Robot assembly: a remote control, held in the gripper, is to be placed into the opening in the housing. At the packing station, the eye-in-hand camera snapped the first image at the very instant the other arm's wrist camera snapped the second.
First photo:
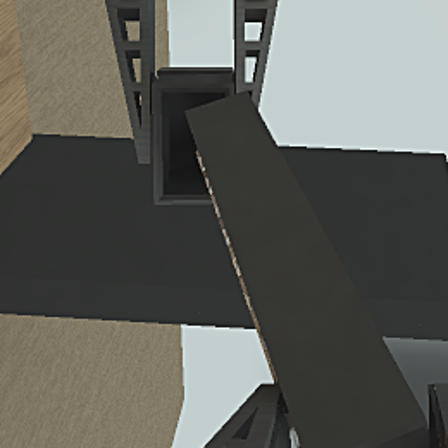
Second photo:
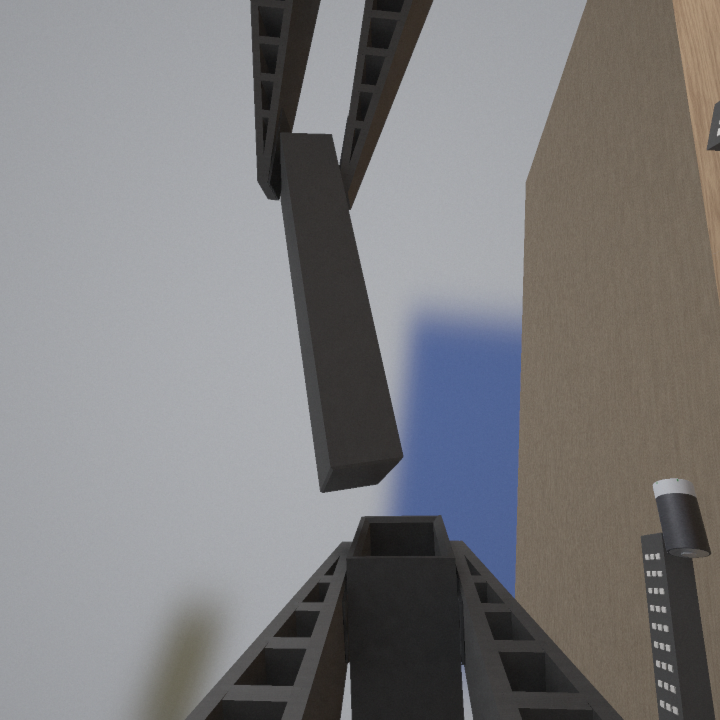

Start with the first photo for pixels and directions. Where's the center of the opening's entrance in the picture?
[193, 144]

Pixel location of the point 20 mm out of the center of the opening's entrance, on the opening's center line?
[192, 154]

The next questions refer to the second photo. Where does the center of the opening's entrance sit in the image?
[400, 533]

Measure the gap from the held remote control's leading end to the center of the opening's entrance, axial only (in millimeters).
16.2 mm

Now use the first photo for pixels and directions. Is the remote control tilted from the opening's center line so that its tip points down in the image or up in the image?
Up

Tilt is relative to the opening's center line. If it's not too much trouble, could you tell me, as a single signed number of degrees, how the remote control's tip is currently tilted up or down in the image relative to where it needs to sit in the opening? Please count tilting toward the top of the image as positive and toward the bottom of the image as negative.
+18.8°

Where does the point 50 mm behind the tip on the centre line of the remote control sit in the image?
[269, 237]

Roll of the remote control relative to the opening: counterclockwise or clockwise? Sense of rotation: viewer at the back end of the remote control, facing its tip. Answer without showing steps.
Counterclockwise

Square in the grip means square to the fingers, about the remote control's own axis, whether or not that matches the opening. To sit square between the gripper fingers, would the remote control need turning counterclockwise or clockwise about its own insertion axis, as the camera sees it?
Clockwise

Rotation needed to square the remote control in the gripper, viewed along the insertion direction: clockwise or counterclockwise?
Clockwise

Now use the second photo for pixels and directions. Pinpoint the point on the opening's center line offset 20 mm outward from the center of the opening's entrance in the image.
[397, 462]

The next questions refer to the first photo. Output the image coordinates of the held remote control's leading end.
[230, 145]

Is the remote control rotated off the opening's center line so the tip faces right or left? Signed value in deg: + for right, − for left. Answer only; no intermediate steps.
-9.9

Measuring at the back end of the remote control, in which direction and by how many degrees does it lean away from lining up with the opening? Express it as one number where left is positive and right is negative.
-9.9°

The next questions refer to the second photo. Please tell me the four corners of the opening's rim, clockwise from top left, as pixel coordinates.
[369, 518], [432, 517], [441, 553], [359, 554]

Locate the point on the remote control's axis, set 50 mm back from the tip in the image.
[332, 329]

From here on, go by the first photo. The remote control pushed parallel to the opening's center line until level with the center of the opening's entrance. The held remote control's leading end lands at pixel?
[228, 137]

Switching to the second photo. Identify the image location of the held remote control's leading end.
[358, 478]

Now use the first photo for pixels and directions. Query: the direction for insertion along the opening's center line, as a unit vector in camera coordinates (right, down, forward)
[-0.11, -0.12, 0.99]

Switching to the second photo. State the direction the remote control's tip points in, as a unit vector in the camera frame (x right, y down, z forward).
[0.18, 0.89, -0.42]

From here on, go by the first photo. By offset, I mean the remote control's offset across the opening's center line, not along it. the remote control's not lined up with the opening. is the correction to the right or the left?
to the left

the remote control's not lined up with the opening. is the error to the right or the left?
to the right

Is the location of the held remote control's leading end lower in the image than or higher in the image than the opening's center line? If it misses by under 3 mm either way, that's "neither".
neither

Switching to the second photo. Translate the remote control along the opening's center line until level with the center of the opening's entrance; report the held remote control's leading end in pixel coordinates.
[360, 536]

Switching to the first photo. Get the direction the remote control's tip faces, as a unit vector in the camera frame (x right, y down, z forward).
[-0.27, -0.43, 0.86]

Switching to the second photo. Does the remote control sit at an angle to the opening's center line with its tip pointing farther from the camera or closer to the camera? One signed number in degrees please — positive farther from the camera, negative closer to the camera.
-19.7

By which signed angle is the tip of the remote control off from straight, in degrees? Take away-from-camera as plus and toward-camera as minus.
-19.7°

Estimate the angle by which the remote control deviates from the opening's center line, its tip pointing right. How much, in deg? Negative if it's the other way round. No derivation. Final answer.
8.8

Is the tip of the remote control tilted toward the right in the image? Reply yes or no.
yes
